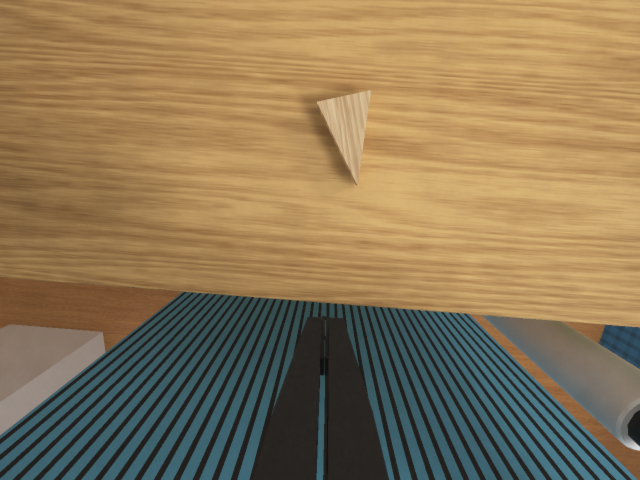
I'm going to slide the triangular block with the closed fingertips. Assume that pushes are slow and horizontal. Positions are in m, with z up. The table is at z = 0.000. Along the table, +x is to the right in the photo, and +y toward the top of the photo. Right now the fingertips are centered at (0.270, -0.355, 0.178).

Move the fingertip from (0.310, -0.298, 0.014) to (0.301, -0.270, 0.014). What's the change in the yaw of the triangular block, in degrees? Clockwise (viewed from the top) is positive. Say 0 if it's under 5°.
16
